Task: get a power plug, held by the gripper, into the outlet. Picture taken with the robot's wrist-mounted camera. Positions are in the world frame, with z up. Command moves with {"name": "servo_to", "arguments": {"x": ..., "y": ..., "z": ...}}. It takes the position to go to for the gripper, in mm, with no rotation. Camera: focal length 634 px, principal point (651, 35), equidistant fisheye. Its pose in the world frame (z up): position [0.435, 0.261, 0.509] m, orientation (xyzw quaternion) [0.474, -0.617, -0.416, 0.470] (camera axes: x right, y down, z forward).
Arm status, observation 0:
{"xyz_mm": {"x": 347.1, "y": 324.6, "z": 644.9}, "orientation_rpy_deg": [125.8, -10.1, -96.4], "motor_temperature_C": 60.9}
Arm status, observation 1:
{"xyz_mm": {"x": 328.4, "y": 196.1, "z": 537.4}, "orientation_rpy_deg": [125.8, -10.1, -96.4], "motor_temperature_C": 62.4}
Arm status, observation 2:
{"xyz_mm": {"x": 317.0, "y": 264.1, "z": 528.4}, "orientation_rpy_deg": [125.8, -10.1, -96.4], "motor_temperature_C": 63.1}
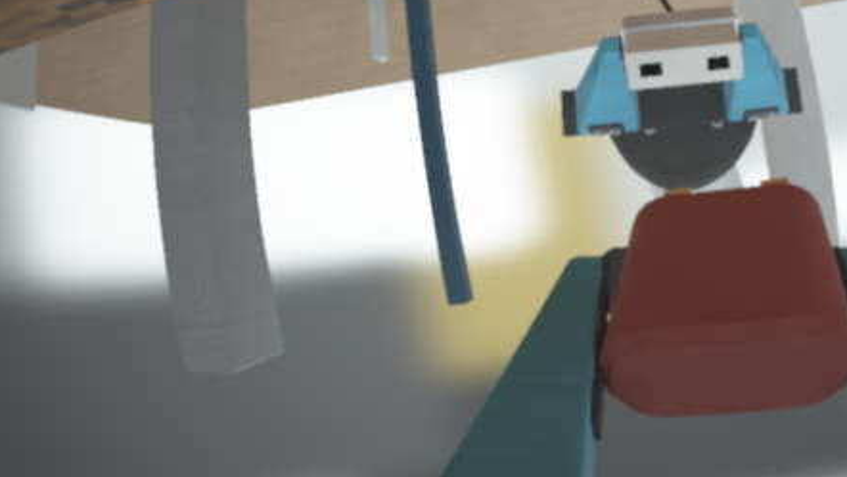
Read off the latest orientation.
[125.8, -10.1, -96.4]
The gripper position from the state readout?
{"x": 317.0, "y": 264.1, "z": 528.4}
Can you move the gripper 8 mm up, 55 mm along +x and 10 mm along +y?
{"name": "servo_to", "arguments": {"x": 372.0, "y": 274.1, "z": 536.4}}
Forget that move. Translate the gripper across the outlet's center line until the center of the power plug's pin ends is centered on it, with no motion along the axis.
{"name": "servo_to", "arguments": {"x": 314.8, "y": 269.3, "z": 531.3}}
